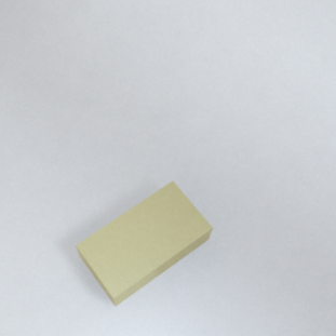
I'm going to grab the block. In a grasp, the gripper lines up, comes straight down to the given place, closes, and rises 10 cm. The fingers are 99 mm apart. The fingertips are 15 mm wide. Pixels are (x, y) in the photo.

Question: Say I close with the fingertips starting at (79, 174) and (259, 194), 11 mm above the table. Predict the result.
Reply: It slips out as the fingers close.
